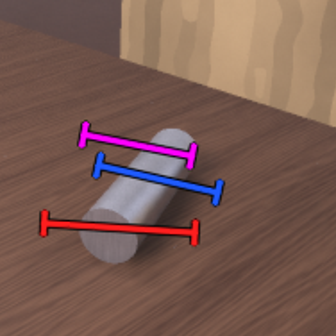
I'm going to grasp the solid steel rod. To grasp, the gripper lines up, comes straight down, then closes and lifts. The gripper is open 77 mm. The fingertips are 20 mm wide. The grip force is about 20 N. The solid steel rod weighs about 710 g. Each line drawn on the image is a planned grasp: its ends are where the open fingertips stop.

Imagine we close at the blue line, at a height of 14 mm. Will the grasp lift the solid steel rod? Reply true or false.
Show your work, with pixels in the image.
Open fingertips: (98, 165) and (217, 192)
Way in: clear.
The fingers overlap it by 18 mm from their tips.
Width at the pads: 32 mm
Once gripped, the pads press on it head-on.
Weight: about 710 g
Center of mass: (145, 188), 19 mm horizontally from the middle of where it's gripped
The pads can hold that.
Answer: true
